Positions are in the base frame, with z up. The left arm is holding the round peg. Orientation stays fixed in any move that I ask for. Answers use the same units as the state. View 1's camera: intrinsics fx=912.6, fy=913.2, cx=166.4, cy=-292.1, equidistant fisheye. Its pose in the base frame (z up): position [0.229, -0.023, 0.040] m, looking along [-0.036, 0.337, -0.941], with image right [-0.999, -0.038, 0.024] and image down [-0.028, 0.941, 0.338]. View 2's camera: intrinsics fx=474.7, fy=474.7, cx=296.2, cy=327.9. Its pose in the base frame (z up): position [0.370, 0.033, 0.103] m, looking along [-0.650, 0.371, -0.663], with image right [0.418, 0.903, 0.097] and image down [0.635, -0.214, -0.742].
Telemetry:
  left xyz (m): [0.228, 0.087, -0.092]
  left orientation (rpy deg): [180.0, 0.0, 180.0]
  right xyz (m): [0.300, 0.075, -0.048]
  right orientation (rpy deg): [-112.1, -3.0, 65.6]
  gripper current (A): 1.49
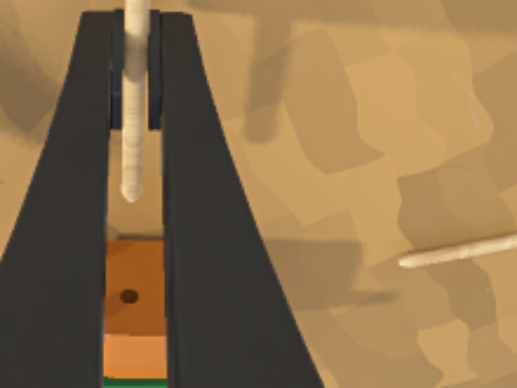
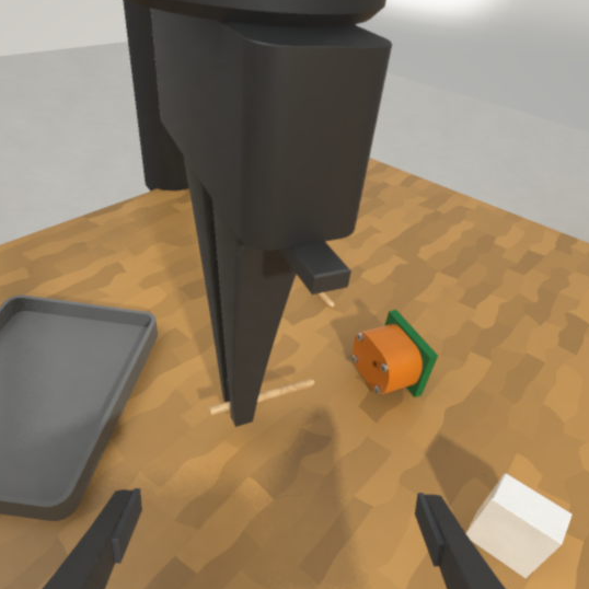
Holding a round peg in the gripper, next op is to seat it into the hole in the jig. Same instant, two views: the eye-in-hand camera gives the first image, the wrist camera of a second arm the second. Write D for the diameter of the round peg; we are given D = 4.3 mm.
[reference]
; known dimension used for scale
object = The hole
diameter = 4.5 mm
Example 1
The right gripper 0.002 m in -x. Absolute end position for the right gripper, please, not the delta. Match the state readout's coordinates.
[0.298, 0.075, -0.048]

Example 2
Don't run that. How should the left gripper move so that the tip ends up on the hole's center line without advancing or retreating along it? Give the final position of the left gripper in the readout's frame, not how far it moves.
[0.228, 0.087, -0.092]
